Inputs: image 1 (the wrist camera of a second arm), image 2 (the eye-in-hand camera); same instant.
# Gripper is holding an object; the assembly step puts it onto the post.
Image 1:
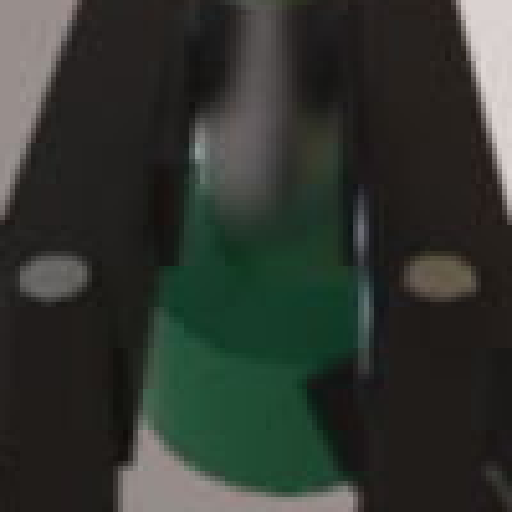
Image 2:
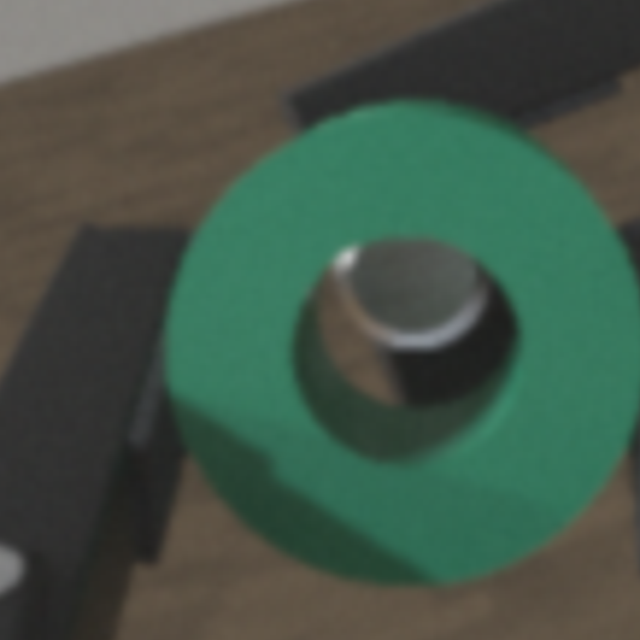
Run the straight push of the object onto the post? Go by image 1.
Not yet. Swing the object's rear end 2° further from the camera, pivoting on its leading end. Shift the object 2.6 mm to the left. Then push it straight on.
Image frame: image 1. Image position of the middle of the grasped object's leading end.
[293, 220]
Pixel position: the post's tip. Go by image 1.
[267, 205]
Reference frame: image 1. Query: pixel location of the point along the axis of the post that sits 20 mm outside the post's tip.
[268, 325]
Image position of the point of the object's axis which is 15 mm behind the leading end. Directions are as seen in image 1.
[288, 315]
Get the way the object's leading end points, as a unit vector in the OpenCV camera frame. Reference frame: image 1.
[0.05, -0.77, -0.64]
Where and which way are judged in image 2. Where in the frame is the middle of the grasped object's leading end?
[419, 308]
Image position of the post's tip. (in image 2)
[412, 273]
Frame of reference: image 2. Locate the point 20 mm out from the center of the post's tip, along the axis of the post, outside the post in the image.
[393, 318]
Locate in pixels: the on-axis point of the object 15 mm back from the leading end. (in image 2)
[411, 337]
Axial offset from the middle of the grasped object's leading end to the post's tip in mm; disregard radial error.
2.6 mm
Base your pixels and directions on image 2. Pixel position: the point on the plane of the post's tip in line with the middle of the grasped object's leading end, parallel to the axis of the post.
[421, 303]
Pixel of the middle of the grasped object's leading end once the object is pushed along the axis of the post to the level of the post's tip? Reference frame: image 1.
[293, 203]
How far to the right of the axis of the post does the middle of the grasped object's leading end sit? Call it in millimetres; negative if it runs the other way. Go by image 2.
+0.7
